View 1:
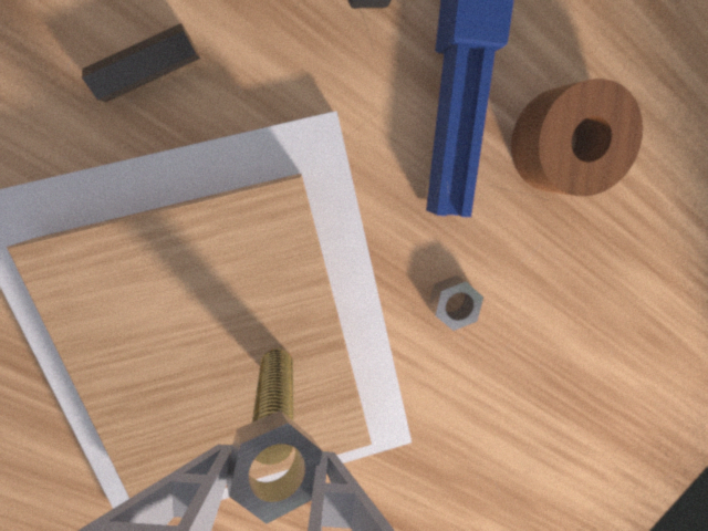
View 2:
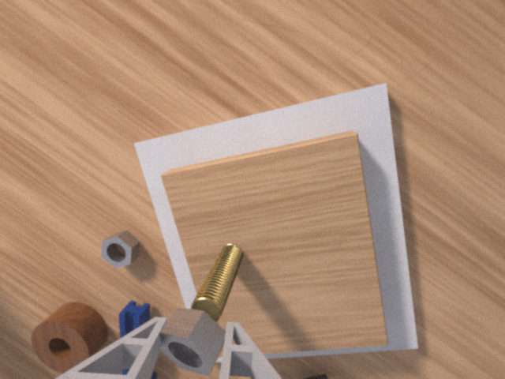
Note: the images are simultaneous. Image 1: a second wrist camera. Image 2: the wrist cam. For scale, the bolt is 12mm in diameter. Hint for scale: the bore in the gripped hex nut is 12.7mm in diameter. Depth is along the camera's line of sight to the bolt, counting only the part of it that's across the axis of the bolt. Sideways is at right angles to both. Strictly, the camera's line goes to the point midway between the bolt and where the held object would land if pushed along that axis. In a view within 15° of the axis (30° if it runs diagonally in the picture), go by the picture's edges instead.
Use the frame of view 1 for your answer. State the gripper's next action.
Tilt the gripped hex nut's rear end 11 deg to the left and 18 deg further from the camera, pivoting on its leading end. Shift the gripped hex nut 2.0 mm further from the camera. Then guide it straight on.
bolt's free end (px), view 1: (271, 447)
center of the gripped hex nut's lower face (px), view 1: (270, 455)
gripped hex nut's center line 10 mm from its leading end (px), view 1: (277, 472)
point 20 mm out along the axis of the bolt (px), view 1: (267, 509)
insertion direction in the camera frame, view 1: [-0.15, -0.26, 0.96]
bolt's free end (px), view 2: (205, 312)
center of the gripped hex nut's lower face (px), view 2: (200, 327)
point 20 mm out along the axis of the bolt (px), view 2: (185, 355)
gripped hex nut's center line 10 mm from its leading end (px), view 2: (185, 354)
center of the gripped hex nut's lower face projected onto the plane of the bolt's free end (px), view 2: (205, 316)
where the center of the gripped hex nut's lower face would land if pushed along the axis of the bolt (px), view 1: (271, 440)

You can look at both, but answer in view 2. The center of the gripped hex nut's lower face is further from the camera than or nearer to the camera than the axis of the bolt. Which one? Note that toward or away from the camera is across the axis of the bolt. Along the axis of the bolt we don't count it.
further

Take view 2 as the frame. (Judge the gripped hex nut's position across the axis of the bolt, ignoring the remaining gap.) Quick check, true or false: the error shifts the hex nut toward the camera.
False
